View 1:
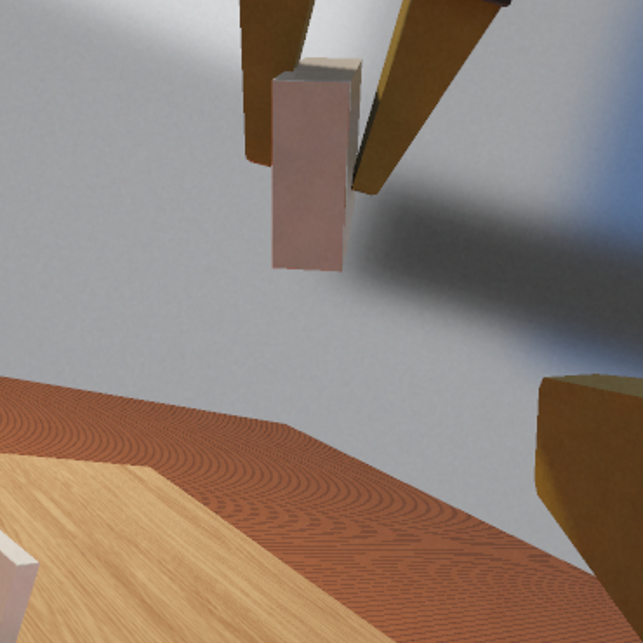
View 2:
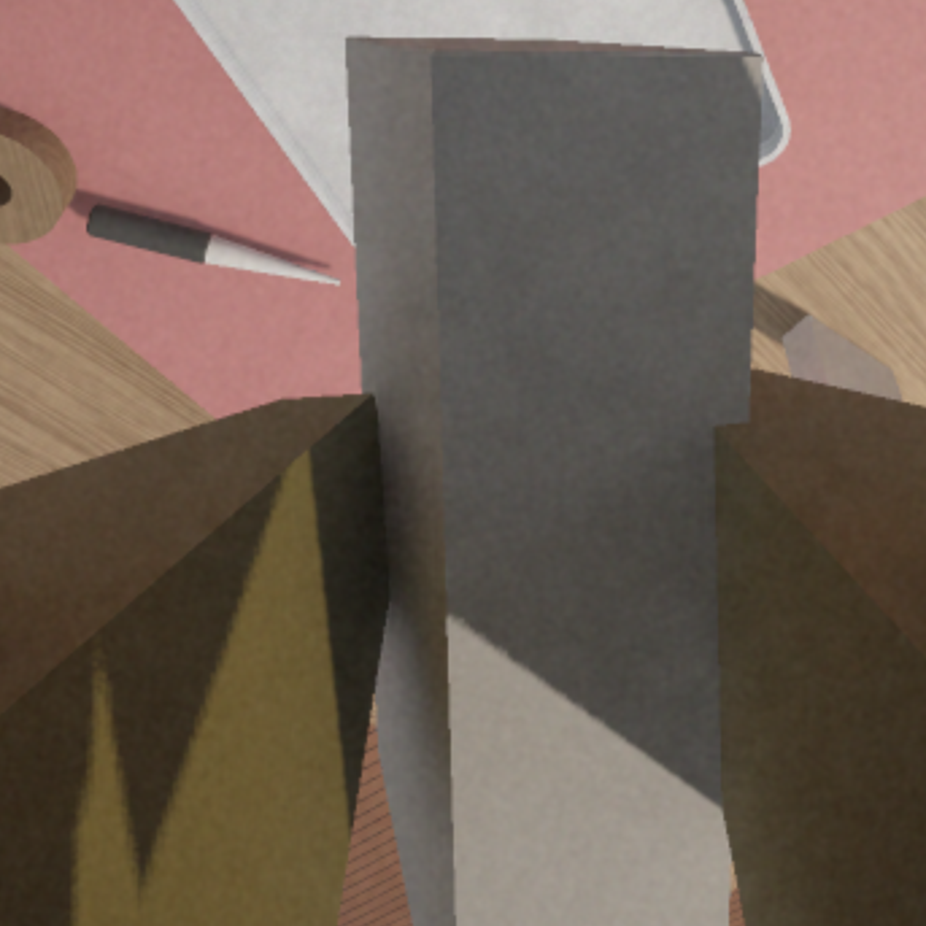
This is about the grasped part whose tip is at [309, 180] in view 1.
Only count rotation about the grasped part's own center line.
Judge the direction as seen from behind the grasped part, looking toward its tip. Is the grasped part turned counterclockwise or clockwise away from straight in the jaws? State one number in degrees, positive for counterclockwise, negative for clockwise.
-14
